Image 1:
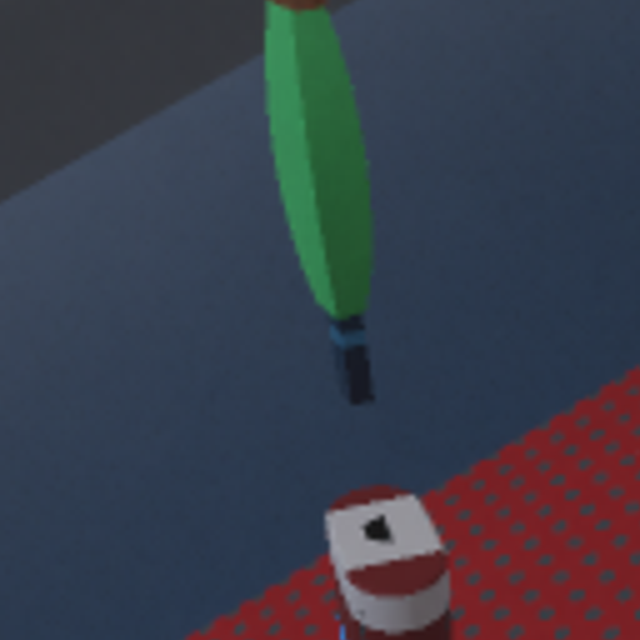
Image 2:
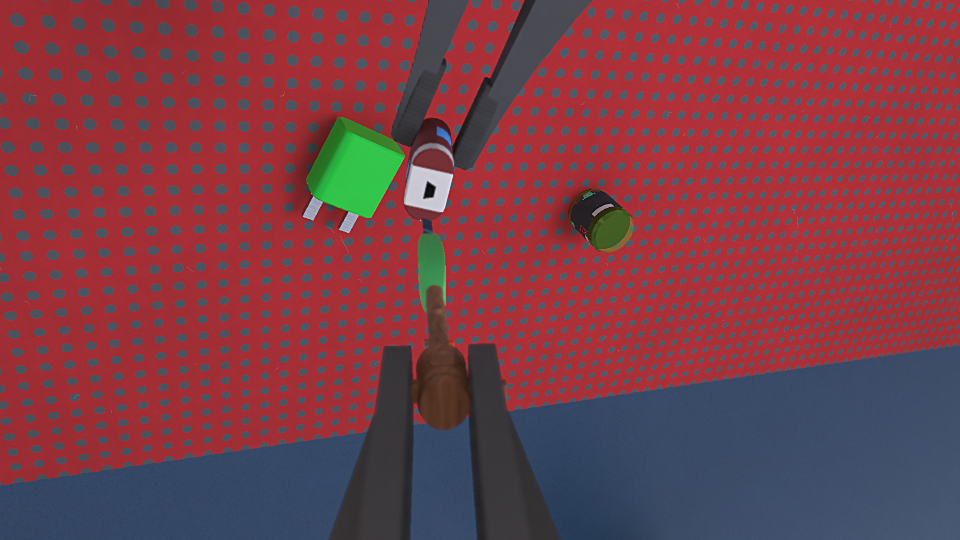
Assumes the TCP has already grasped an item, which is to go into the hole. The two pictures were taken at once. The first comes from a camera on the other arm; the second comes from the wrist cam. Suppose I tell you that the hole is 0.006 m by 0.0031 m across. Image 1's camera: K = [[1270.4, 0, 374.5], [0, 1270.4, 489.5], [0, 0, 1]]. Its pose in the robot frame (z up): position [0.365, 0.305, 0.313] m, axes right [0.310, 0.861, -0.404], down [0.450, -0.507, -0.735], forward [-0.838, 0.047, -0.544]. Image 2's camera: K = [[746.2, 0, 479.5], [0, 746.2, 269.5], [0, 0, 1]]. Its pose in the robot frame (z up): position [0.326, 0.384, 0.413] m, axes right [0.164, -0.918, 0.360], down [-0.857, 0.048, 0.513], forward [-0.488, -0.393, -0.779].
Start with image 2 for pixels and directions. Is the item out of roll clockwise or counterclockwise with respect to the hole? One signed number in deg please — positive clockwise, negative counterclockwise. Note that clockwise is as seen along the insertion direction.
-14
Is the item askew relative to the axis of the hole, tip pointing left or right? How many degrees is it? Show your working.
Tip at (427, 225)
50 mm back along its center line: (435, 313)
If it were straight, that would be at (426, 311)
The difference has a component of 9.6 px right
At about 4.6 px/mm, that's 9.6 / 4.6 = 2.1 mm
Its tail end leans asin(2.1 / 50) = 2° that way, so its tip points left
=> Left, 2 degrees
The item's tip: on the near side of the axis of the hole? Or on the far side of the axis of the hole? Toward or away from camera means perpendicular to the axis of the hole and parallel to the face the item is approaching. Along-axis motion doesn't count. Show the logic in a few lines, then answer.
Image 2: tip at (427, 225), hole at (429, 191)
Image 1: tip at (355, 396), hole at (376, 530)
Let g be the gap along the axis, d the offset away from image 2's camera, and s the offset to the right in image 2
s ≈ -0.7 mm
In image 2 it looks 9.6 mm out along the axis: 0.33 g + 0.94 d = 9.6
In image 1 it looks 16.1 mm out along the axis: 0.8 g + 0.55 d - 0.23 s = 16.1
Solving: g = 17.0 mm, d = 4.2 mm
=> Far side
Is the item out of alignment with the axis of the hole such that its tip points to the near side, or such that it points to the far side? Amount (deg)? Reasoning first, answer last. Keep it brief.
If it were straight, the item would be seen about 22° from end-on
It's seen about 22° from end-on
Its tail end leans 22 - 22 = 0°
=> 0 degrees
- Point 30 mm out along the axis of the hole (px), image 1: (355, 312)
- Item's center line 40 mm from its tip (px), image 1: (304, 59)
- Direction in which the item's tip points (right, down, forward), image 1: [0.12, 0.81, 0.58]
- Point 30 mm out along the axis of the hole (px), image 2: (429, 229)
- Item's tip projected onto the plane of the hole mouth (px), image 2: (427, 204)
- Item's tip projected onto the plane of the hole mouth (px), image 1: (366, 510)
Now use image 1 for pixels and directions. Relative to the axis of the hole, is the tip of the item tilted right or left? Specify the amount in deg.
Right, 2 degrees
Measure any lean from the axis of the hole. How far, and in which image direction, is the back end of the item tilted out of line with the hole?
2° to the left
